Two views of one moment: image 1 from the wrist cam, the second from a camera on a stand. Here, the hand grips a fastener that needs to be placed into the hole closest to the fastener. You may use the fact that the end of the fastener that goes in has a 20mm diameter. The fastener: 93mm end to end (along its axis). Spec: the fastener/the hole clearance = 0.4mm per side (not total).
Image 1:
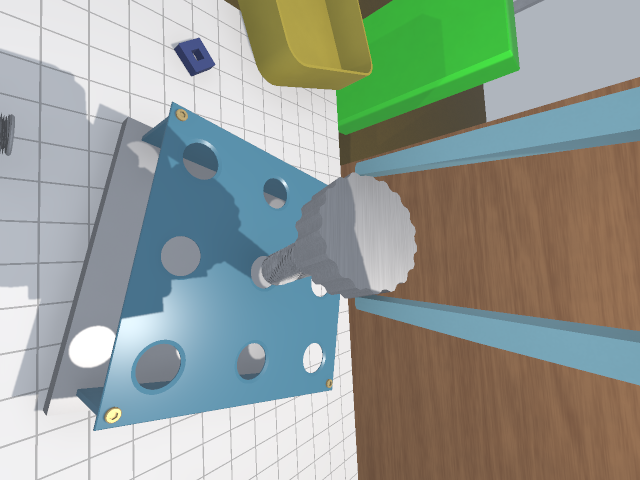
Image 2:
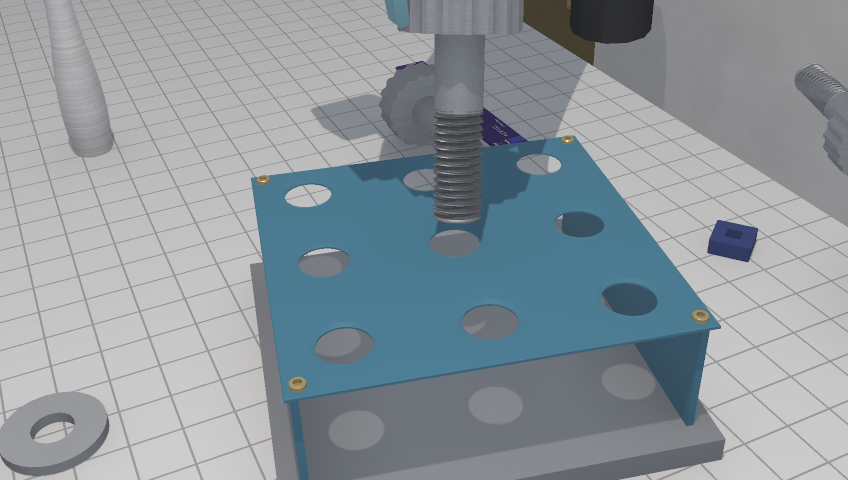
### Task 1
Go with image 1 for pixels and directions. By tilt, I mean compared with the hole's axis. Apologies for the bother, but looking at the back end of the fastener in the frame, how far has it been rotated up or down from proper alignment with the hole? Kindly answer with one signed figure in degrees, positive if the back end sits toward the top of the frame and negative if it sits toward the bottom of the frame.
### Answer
+8°
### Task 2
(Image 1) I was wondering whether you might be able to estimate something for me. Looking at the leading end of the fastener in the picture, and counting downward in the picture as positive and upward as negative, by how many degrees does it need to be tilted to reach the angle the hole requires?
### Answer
-8°
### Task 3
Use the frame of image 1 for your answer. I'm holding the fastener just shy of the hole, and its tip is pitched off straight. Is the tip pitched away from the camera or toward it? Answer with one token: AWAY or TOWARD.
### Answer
AWAY
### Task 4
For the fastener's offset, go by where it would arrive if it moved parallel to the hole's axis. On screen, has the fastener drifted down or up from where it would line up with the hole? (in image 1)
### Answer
Up
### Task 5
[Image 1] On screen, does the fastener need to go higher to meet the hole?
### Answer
No
